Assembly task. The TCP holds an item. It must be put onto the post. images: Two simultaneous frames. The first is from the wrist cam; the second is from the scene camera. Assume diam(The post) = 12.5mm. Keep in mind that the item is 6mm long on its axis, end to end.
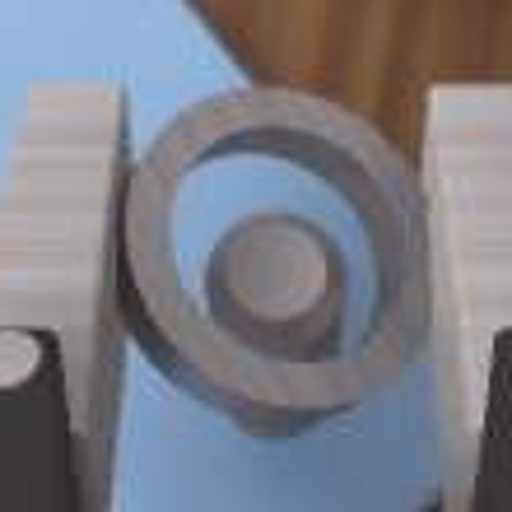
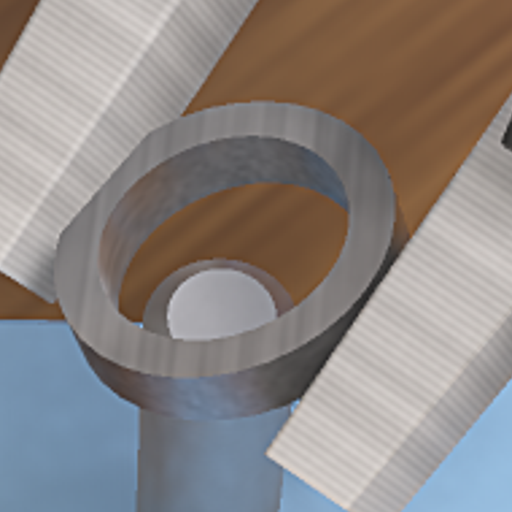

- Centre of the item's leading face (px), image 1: (266, 264)
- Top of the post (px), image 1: (276, 270)
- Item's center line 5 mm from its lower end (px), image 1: (288, 243)
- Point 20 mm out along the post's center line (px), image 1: (276, 178)
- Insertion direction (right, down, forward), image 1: [-0.03, 0.42, 0.91]
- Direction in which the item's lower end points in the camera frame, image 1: [-0.39, 0.41, 0.83]
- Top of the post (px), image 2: (222, 317)
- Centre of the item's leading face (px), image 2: (241, 282)
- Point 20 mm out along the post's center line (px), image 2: (231, 190)
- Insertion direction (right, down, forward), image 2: [-0.02, 0.47, 0.88]
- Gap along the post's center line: 5 mm
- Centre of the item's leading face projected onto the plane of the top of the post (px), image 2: (239, 311)
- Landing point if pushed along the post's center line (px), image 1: (266, 284)

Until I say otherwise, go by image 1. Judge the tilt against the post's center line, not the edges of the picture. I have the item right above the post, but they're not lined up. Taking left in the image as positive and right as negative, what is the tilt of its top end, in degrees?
-21°

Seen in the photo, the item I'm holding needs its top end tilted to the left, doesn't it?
Yes

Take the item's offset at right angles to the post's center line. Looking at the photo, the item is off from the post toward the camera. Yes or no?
Yes

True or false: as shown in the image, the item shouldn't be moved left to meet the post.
True

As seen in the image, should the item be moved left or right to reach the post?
Right

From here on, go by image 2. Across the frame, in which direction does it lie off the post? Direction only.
right
